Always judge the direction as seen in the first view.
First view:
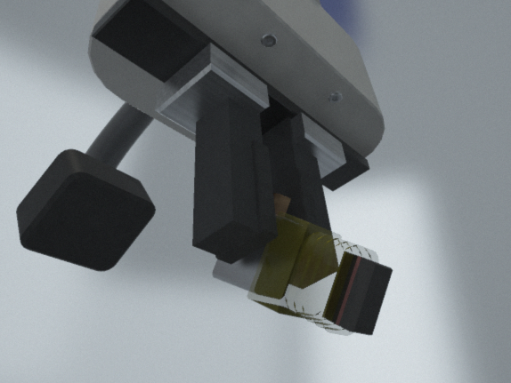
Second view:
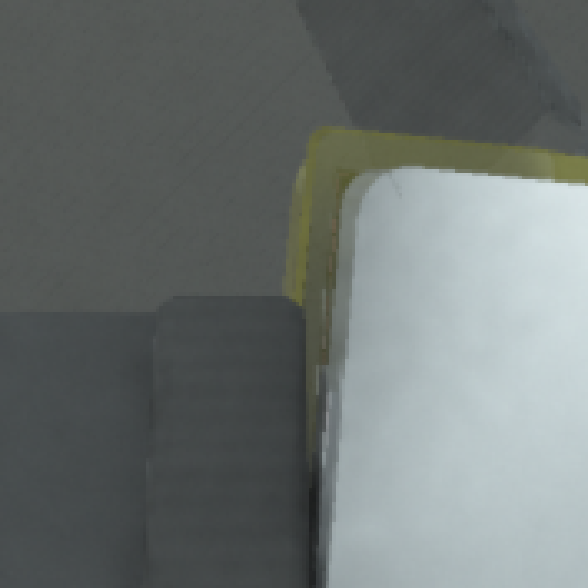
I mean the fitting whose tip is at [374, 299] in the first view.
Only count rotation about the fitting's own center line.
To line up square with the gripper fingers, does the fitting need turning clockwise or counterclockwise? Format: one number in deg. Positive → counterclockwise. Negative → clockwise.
-5
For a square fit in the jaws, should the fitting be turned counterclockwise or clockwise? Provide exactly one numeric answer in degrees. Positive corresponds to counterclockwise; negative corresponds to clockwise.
-5
